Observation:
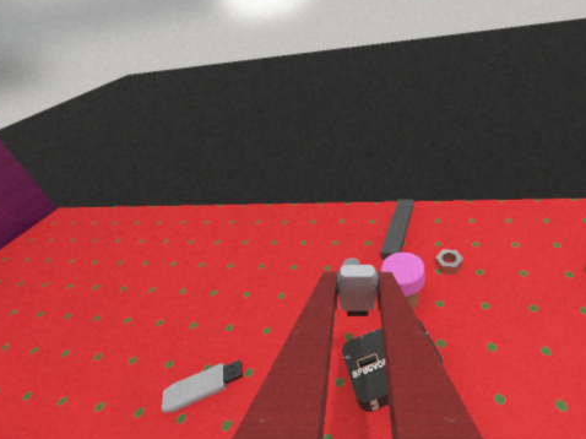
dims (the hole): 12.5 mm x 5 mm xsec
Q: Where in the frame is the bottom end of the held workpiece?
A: (357, 312)
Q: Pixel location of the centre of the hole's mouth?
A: (367, 361)
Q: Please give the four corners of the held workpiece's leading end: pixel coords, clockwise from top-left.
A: (347, 308), (368, 308), (368, 316), (346, 316)
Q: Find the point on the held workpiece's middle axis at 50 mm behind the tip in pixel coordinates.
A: (357, 273)
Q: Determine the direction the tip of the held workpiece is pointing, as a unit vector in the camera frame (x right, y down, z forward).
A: [0.00, 0.62, 0.79]
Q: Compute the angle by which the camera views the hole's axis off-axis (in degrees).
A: 30°
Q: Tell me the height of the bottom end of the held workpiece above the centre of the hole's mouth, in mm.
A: 51.2 mm
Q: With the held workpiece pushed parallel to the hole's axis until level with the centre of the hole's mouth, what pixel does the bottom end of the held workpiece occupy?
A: (369, 360)
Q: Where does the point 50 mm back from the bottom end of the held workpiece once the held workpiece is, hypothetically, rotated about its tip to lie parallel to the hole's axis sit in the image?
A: (342, 249)
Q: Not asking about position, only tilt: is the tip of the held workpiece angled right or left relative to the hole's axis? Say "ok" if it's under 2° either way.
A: Left
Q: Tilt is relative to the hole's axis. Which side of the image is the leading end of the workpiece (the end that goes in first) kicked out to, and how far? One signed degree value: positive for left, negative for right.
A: 5°
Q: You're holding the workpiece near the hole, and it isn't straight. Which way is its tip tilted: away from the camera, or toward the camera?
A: away
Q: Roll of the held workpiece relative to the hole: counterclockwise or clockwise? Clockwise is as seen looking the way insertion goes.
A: Clockwise
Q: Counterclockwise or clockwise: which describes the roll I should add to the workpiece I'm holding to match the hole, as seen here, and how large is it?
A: Counterclockwise, 19°.
